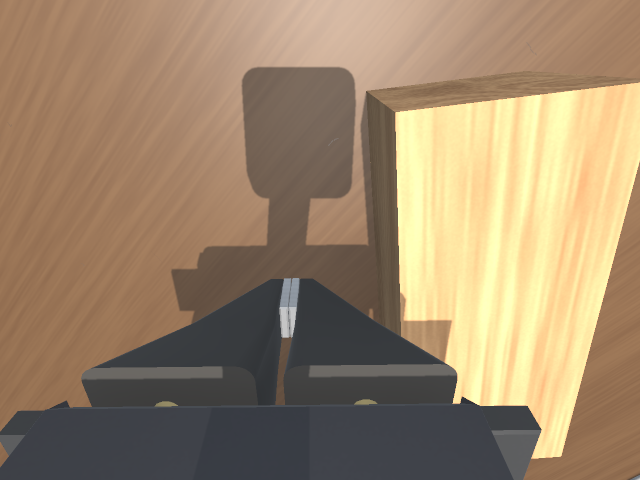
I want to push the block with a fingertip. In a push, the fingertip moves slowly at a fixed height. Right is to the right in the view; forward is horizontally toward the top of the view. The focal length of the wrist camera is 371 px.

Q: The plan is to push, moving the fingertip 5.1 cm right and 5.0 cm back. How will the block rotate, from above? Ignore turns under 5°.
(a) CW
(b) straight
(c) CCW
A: c

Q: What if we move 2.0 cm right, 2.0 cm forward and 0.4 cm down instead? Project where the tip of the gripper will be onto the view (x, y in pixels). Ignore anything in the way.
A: (356, 230)

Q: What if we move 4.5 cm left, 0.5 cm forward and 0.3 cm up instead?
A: (148, 283)

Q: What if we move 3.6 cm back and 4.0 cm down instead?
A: (300, 307)
